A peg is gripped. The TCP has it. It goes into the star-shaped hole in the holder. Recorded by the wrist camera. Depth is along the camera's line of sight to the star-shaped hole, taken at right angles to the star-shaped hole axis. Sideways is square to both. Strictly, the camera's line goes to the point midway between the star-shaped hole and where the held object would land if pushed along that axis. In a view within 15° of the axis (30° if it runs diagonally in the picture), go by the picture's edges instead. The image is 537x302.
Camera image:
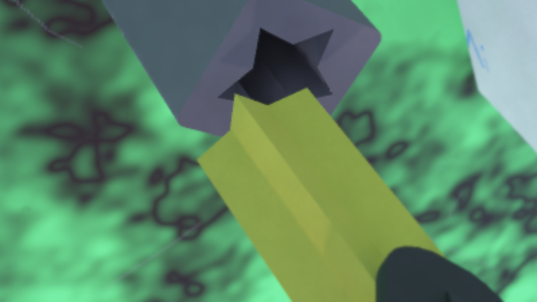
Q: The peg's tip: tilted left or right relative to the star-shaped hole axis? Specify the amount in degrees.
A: 1.2° left
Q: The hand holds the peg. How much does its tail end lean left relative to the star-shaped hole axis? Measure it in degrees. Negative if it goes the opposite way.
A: -1.2
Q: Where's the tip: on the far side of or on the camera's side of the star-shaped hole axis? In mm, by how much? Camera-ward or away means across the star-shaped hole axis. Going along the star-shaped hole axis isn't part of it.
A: 4 mm to the camera's side
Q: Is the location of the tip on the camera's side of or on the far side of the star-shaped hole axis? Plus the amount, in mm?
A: 4 mm to the camera's side
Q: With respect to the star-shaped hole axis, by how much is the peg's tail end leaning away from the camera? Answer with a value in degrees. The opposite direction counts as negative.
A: +1.4
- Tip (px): (259, 136)
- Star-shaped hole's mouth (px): (282, 77)
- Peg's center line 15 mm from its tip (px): (313, 209)
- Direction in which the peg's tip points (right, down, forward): [-0.51, -0.66, 0.56]
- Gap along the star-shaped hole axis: 10 mm
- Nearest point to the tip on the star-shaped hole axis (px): (314, 120)
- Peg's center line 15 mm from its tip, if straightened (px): (310, 209)
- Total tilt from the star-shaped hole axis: 1.9°
